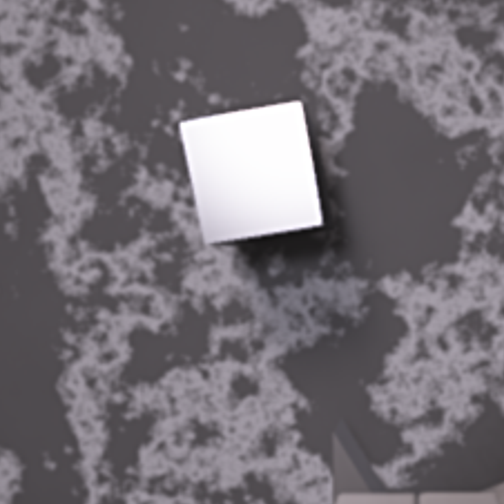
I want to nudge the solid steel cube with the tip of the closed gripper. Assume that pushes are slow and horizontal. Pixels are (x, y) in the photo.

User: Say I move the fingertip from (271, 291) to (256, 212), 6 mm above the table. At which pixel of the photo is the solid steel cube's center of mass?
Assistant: (263, 180)

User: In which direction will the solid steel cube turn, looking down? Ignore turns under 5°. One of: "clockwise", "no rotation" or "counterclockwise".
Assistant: clockwise
